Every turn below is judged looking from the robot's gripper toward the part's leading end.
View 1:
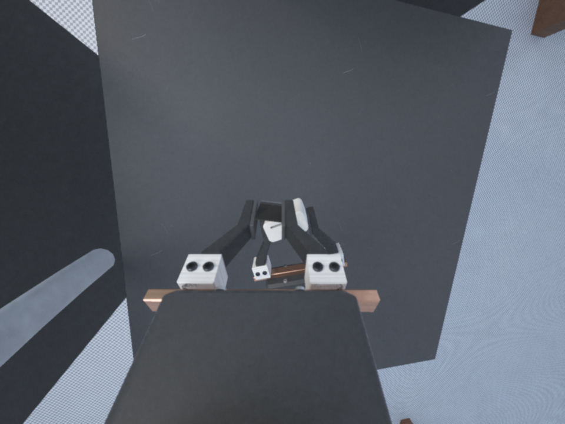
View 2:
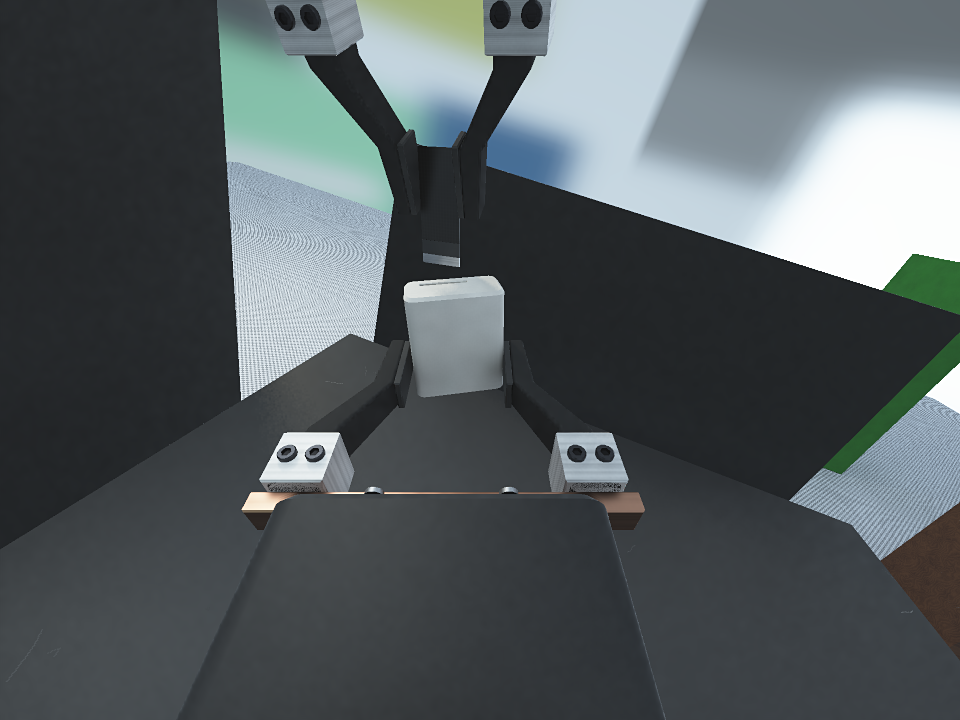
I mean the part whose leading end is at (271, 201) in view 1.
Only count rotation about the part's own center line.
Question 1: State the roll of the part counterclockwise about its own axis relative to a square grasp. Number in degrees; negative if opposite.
-7
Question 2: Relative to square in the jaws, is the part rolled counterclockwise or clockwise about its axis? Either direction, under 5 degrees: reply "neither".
Clockwise
